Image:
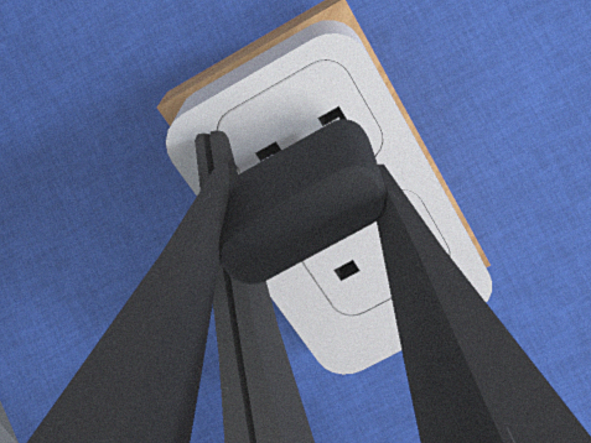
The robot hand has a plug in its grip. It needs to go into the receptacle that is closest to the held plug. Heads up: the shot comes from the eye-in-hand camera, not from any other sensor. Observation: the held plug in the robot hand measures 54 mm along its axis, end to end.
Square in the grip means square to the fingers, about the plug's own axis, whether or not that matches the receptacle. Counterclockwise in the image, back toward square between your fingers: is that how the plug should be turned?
No
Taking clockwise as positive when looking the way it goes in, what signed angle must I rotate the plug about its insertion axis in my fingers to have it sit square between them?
31°
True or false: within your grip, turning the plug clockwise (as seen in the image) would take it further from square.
False
